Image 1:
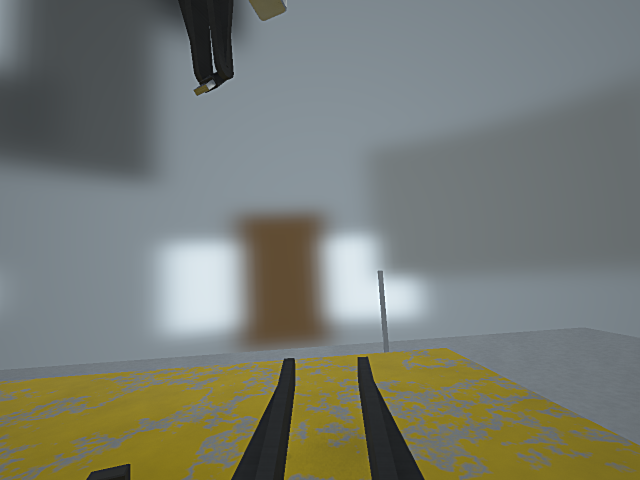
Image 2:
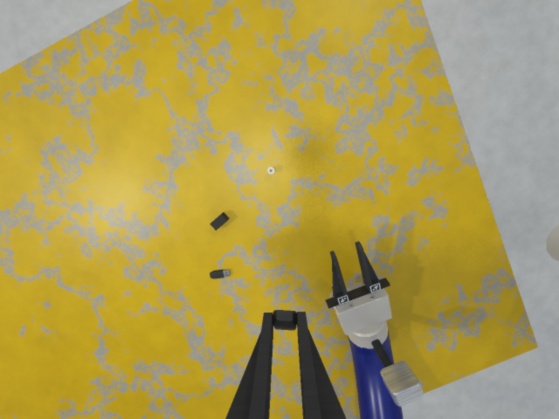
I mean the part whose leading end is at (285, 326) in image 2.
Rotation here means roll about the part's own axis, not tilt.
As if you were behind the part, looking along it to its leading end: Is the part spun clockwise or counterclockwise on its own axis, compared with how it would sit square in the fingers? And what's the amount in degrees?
4° clockwise
